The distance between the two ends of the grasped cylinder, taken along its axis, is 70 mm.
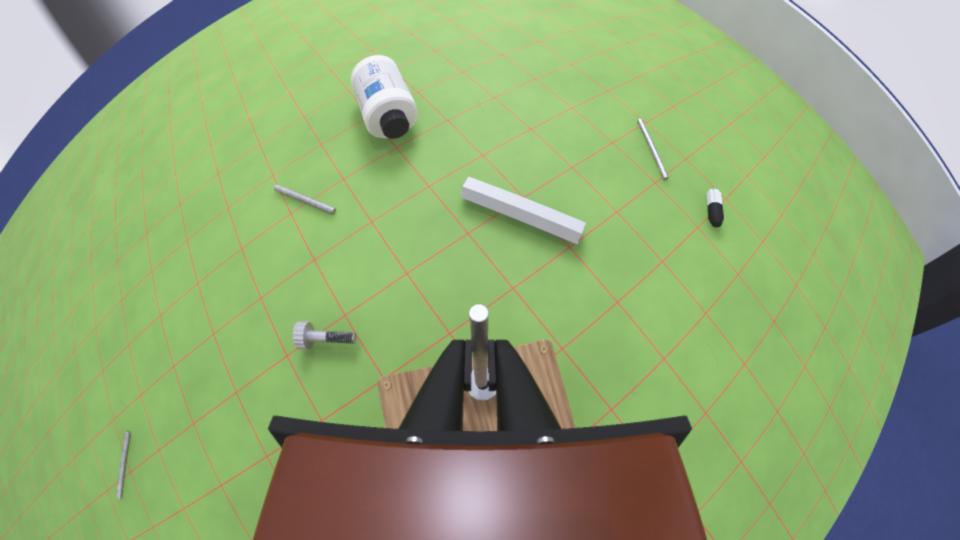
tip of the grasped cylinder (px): (481, 381)
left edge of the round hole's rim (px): (476, 383)
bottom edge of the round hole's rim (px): (482, 389)
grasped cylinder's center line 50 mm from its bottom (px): (479, 339)
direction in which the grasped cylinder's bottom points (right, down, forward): [0.01, 0.56, 0.83]
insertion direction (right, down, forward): [0.00, 0.38, 0.92]

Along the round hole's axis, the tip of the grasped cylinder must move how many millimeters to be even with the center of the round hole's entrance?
Hard to tell from nearly end-on: about 10 to 29 mm. A look from the side would help.
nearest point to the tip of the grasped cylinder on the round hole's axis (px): (482, 381)
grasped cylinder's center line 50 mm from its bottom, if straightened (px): (480, 367)
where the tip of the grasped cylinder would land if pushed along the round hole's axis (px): (481, 383)

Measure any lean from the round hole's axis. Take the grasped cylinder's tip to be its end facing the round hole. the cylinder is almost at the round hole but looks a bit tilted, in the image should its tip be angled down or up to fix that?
its tip should be angled up.

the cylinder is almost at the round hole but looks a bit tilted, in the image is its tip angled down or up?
its tip is angled down.

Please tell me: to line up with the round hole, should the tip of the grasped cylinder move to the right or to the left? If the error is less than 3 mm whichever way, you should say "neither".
neither
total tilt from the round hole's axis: 11.5°
